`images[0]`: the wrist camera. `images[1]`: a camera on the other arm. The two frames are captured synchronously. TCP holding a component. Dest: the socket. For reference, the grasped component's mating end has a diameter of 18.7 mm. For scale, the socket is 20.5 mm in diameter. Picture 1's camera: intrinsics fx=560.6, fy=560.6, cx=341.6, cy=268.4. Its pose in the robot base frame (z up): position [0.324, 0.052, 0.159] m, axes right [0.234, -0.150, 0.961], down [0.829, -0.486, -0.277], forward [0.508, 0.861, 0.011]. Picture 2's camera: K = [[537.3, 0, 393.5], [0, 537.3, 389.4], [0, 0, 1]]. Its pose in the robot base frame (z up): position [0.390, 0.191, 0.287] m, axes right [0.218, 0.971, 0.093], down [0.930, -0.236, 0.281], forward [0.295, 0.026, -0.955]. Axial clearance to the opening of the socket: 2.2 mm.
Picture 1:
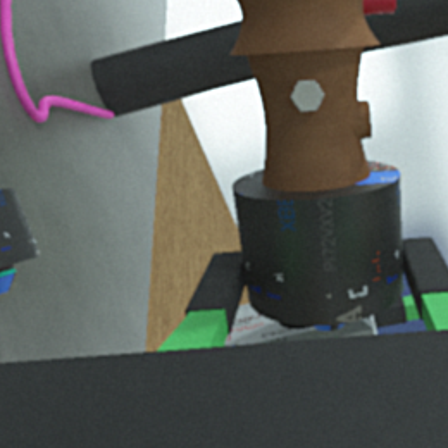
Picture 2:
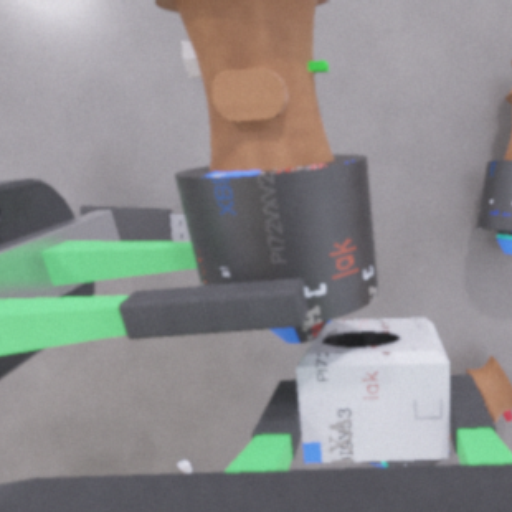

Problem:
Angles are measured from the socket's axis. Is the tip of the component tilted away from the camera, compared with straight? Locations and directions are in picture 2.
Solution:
Yes
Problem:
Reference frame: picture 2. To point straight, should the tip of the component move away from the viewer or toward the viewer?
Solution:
toward
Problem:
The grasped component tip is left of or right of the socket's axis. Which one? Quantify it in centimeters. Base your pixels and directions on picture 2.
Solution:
Left, 1.53 cm
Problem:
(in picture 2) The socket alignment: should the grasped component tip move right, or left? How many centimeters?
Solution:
Right, 1.53 cm
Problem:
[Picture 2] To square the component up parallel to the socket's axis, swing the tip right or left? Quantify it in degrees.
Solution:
Left, 4°
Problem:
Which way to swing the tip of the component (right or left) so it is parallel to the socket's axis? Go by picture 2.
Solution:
Left
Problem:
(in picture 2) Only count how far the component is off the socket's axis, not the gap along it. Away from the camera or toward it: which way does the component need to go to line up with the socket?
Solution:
away
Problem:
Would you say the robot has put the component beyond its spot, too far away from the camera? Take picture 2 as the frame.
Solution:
No
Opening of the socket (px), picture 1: x=312, y=312
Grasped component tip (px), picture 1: x=328, y=323
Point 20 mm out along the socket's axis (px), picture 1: x=294, y=249
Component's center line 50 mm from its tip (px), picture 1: x=312, y=134
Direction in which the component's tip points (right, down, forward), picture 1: [0.07, 0.92, 0.38]
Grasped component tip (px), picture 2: x=300, y=337
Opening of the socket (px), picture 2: x=361, y=338
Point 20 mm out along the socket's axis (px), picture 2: x=358, y=260
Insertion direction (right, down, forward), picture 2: [0.03, 0.95, 0.31]
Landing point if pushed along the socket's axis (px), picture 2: x=301, y=345
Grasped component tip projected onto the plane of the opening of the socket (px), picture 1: x=330, y=330
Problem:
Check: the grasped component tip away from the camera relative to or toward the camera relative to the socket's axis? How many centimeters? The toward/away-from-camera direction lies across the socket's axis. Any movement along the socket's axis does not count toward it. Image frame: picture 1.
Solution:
Toward, 1.54 cm
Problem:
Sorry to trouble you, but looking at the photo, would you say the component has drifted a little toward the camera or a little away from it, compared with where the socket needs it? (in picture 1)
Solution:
toward
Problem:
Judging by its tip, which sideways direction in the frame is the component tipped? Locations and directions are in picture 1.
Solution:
Left
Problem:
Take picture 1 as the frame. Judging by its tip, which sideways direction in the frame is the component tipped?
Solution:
Left
